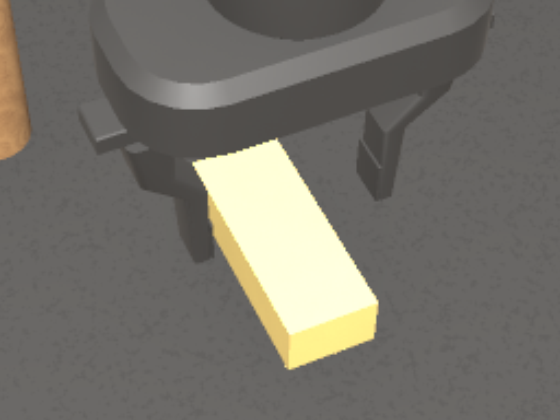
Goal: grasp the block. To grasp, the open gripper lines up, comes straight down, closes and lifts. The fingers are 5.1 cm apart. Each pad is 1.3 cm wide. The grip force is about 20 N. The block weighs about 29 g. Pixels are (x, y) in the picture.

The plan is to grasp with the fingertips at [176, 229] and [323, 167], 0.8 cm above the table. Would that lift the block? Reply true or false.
true
